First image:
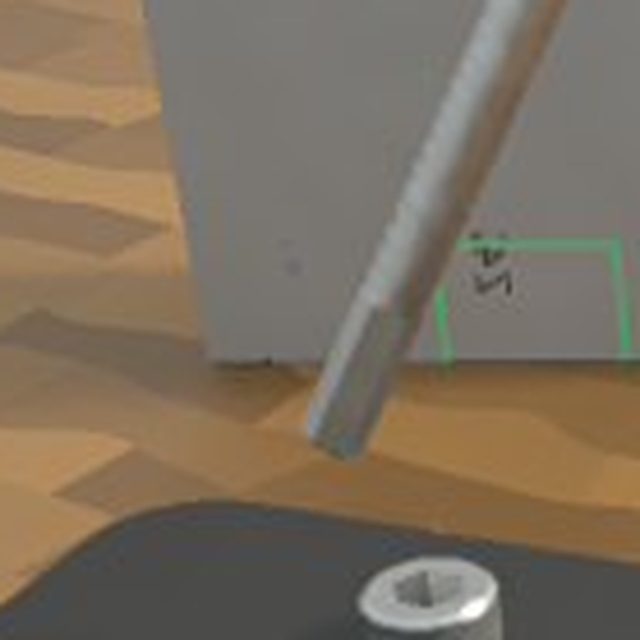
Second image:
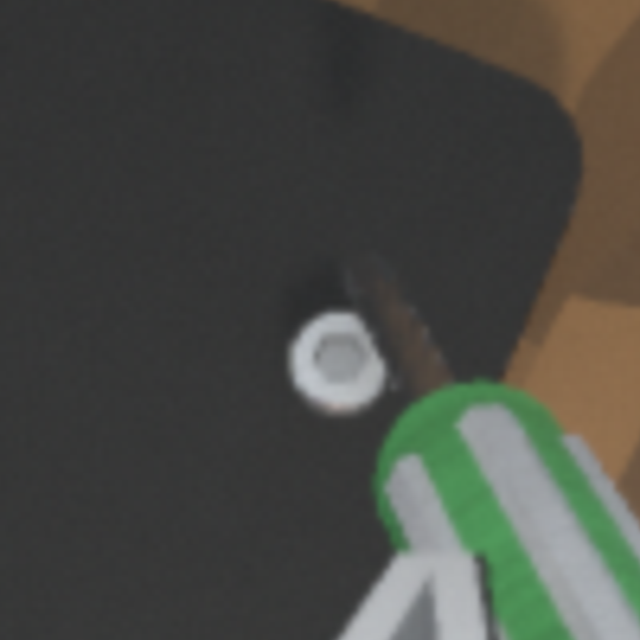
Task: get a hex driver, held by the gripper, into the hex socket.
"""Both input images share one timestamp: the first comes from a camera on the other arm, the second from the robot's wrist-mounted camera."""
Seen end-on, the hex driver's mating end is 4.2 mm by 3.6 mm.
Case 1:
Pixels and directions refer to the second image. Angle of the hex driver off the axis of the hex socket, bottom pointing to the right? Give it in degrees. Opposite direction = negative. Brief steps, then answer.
Bottom at (364, 272)
50 mm back along its center line: (470, 471)
If it were straight, that would be at (373, 80)
The difference has a component of 99.1 px to the right
At about 15.16 px/mm, that's 99.1 / 15.16 = 6.5 mm
Its top leans asin(6.5 / 50) = 7° that way, so its bottom points to the left
Final answer: -7

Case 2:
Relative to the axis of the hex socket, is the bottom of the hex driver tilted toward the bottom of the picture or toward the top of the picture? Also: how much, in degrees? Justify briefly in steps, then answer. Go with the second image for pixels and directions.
Bottom at (364, 272)
50 mm back along its center line: (470, 471)
If it were straight, that would be at (373, 80)
The difference has a component of 365.0 px toward the bottom of the picture
At about 14.81 px/mm, that's 365.0 / 14.81 = 24.6 mm
Its top leans asin(24.6 / 50) = 29° that way, so its bottom points toward the top of the picture
Final answer: 29° up

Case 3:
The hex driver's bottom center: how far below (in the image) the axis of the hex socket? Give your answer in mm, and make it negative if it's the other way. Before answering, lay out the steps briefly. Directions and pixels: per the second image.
Bottom at (364, 272), hex socket at (339, 357)
Gap along the axis ≈ 9.5 mm
Pushed straight in, it lands at (363, 299)
Its miss has a component of 58.3 px toward the top of the picture
Scale that way ≈ 11.32 px/mm
Offset = 58.3 / 11.32 = 5.2 mm
Final answer: -5.2

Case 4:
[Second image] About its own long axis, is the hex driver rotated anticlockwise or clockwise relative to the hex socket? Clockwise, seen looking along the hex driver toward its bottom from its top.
Anticlockwise
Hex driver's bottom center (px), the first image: (329, 443)
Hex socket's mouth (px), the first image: (427, 588)
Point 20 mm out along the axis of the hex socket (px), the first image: (385, 296)
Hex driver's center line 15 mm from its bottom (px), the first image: (425, 230)
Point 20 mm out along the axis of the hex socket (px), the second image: (340, 302)
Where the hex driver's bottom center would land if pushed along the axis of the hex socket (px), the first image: (351, 576)

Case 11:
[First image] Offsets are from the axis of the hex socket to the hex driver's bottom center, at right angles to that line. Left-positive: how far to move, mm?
-4.7 mm

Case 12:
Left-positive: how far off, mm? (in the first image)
4.7 mm

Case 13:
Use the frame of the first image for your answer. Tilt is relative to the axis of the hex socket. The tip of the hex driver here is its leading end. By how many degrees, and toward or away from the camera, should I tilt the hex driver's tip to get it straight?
2 degrees, away from the camera.

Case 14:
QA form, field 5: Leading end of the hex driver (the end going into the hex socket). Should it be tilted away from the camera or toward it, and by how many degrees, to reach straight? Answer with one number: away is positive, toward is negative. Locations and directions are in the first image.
2°
